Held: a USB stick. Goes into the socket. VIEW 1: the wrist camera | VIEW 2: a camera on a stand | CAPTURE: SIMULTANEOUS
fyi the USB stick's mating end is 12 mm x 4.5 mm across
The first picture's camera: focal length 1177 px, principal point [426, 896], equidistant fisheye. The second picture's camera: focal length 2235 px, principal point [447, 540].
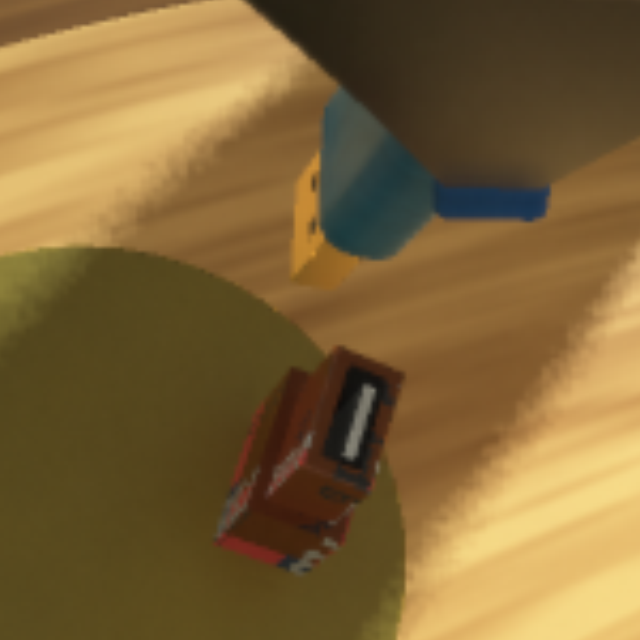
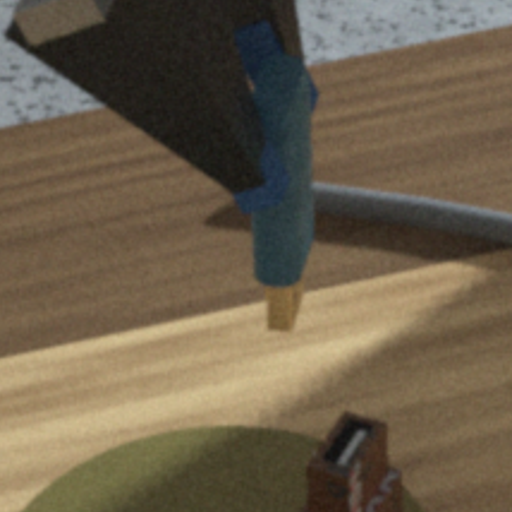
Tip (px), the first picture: [315, 235]
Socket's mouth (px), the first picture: [354, 416]
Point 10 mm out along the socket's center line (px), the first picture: [388, 384]
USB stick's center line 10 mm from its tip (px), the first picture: [354, 186]
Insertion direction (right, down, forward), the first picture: [-0.41, -0.02, 0.91]
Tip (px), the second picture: [286, 310]
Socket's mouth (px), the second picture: [347, 442]
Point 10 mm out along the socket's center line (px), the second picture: [346, 400]
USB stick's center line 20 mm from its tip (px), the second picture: [282, 220]
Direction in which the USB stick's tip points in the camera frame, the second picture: [-0.02, 0.70, 0.71]
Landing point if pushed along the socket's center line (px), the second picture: [290, 401]
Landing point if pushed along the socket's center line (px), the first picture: [253, 324]
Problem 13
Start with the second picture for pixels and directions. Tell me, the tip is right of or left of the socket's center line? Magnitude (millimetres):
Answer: 10.1 mm left
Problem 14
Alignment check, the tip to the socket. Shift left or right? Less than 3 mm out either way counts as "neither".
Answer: Right
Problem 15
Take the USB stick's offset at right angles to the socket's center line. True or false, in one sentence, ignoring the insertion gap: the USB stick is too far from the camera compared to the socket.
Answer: True, it is too far from the camera.
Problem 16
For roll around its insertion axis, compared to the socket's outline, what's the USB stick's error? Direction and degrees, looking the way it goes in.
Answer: Counterclockwise 15°
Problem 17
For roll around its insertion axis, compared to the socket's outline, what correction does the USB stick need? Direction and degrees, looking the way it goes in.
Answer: Clockwise 15°
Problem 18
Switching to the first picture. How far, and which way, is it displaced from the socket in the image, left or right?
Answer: 12.3 mm left
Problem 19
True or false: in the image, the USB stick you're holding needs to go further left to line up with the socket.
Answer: False
